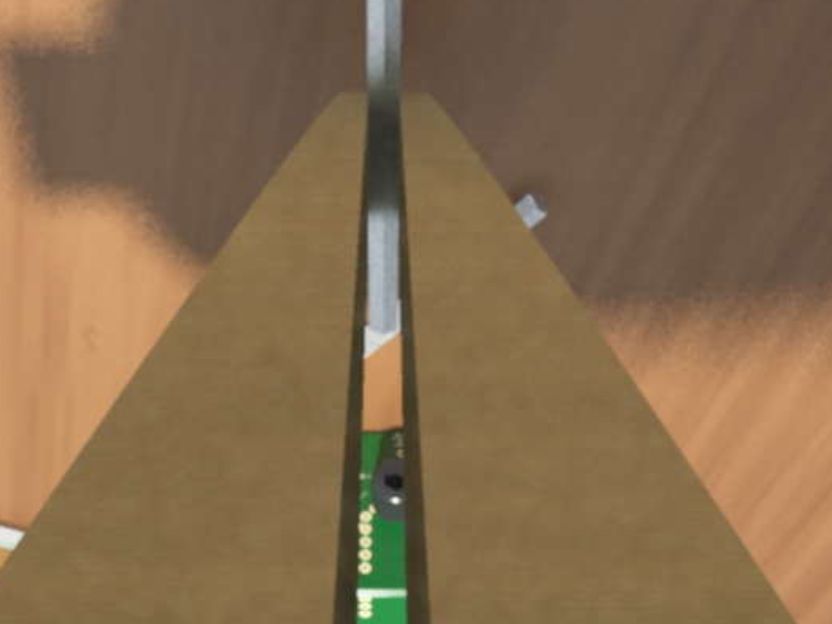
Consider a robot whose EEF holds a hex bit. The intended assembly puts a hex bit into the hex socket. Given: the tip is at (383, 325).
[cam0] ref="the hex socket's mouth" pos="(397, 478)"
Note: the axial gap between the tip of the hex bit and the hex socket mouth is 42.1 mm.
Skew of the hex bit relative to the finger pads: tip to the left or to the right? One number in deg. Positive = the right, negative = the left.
0
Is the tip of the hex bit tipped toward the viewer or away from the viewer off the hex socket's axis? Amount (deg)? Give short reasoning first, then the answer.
If it were straight, the hex bit would be seen about 40° from end-on
It's seen about 46° from end-on
Its rear end leans 46 - 40 = 6° away from the viewer, so its tip points toward the viewer
So: toward, 6 deg
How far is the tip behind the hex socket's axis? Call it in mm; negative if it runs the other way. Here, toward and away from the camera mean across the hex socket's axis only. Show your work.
Tip at (383, 325), hex socket at (397, 478)
Gap along the axis ≈ 42.1 mm
Pushed straight in, it lands at (382, 495)
Its miss has a component of 17.1 px toward the viewer
Scale that way ≈ 5.29 px/mm
Offset = 17.1 / 5.29 = 3.2 mm
So: -3.2
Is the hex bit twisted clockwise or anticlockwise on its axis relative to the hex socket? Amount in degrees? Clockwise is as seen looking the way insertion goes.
0 deg
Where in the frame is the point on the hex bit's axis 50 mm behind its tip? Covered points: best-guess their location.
(384, 9)
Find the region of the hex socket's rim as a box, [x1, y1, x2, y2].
[383, 465, 410, 490]
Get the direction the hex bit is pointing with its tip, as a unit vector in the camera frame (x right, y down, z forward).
[-0.02, 0.81, 0.59]
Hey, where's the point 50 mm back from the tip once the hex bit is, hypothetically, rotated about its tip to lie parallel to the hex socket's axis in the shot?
(384, 34)
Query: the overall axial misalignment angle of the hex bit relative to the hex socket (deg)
6 deg
